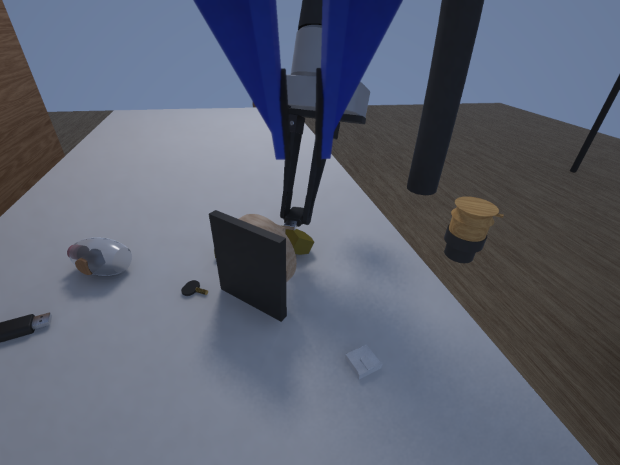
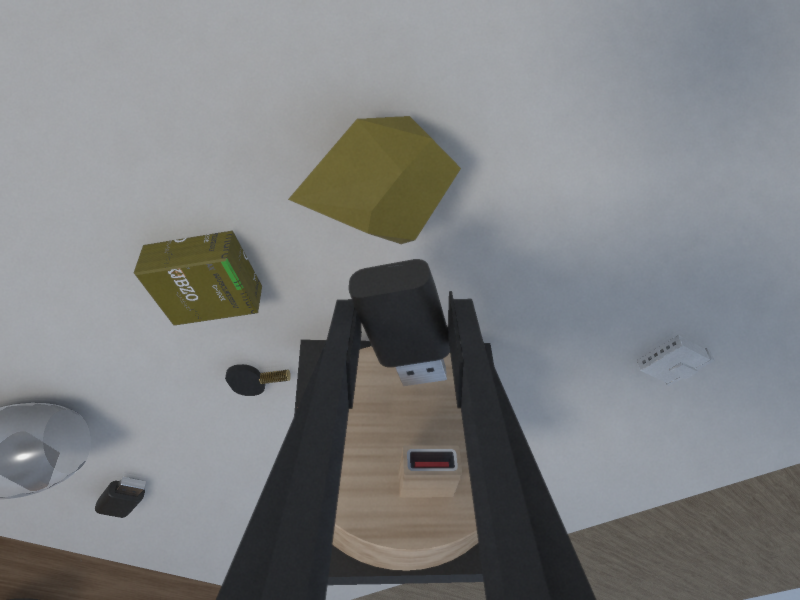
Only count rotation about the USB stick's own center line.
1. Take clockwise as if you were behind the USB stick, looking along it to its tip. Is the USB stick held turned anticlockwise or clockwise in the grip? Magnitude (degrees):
Anticlockwise, 1°
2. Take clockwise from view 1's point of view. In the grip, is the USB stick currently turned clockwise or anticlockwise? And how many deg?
Clockwise, 1°
